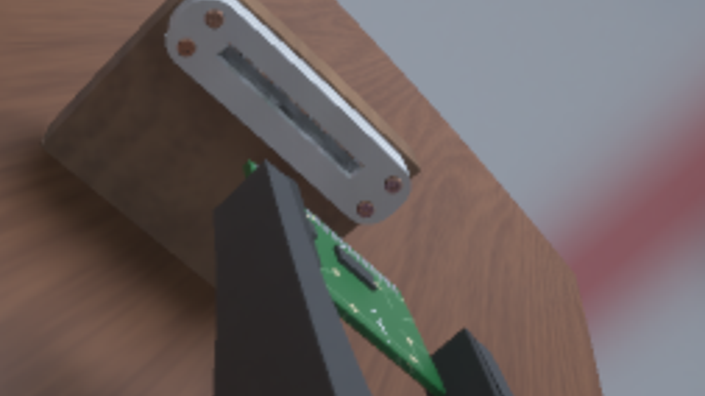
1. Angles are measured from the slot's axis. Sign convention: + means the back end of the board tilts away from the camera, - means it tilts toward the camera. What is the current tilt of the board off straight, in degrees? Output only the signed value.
-3
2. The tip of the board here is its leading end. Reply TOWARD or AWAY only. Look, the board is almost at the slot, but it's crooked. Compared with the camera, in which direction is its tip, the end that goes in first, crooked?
AWAY
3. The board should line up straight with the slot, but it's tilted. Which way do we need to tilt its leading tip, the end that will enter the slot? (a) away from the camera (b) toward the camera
b
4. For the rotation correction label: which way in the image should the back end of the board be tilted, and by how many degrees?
Left, 4°
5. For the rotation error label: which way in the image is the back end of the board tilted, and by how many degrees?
Right, 4°
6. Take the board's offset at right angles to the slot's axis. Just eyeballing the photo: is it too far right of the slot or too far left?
It's too far right.
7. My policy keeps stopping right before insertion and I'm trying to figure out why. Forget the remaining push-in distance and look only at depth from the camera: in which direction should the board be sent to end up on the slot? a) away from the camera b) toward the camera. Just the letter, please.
b
